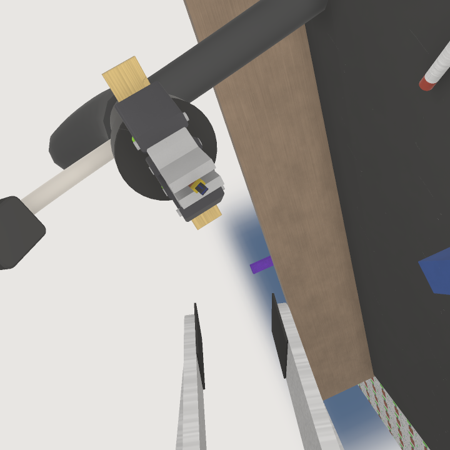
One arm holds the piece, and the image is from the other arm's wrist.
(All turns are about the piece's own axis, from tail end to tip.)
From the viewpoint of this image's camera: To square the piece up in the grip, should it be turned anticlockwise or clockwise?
clockwise
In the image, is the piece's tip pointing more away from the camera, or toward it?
toward
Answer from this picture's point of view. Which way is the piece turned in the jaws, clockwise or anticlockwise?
anticlockwise
